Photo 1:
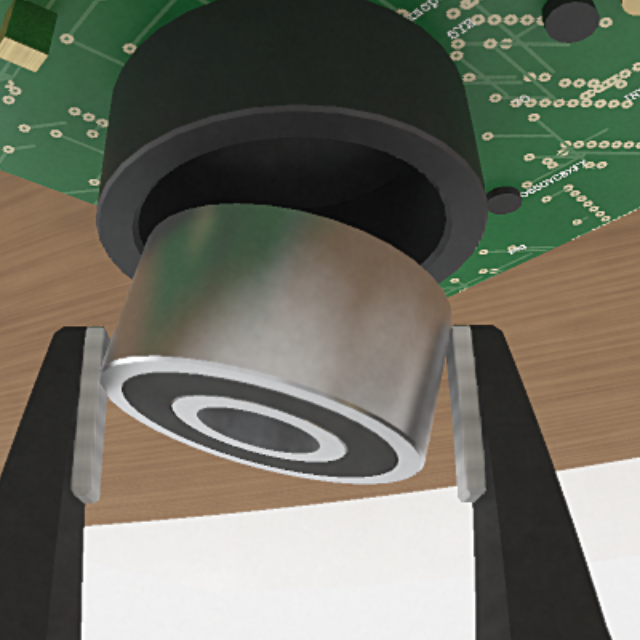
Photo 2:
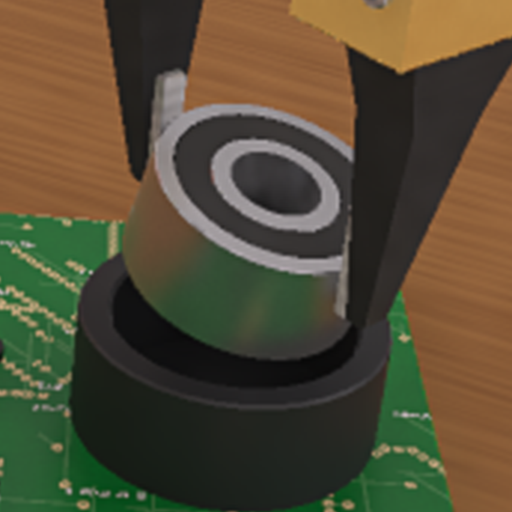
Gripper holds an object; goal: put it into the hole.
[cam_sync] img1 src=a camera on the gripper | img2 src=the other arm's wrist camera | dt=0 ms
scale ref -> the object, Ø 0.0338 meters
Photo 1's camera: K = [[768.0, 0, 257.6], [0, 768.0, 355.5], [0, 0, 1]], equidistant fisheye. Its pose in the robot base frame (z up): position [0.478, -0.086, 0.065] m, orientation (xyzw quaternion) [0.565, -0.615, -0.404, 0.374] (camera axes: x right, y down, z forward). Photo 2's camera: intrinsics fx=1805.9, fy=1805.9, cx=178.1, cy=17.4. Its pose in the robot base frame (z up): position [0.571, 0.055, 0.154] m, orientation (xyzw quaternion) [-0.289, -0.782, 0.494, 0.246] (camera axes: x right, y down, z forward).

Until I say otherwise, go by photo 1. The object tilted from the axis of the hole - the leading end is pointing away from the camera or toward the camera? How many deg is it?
1.3° toward

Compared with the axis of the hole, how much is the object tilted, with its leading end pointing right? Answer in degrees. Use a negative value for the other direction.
15.3

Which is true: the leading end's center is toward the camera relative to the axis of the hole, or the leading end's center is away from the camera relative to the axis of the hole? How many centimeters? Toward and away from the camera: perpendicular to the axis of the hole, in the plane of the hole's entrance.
0.01 cm toward
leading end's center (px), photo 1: (296,294)
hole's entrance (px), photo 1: (292,238)
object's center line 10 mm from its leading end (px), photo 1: (272,379)
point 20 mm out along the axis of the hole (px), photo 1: (297,407)
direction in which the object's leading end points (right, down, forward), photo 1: [0.26, -0.90, 0.35]
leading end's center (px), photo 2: (239,268)
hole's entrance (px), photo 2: (235,313)
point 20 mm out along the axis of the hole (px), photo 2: (252,187)
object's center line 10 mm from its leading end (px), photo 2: (262,215)
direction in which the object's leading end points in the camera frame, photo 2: [-0.29, 0.79, 0.53]
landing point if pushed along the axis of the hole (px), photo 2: (234,312)
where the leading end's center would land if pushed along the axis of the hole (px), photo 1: (294,238)

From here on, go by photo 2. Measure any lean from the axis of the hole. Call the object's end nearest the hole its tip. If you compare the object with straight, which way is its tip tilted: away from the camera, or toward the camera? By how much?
Away from the camera, 9.4 degrees

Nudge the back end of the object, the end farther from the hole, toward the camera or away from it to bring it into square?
Away from it
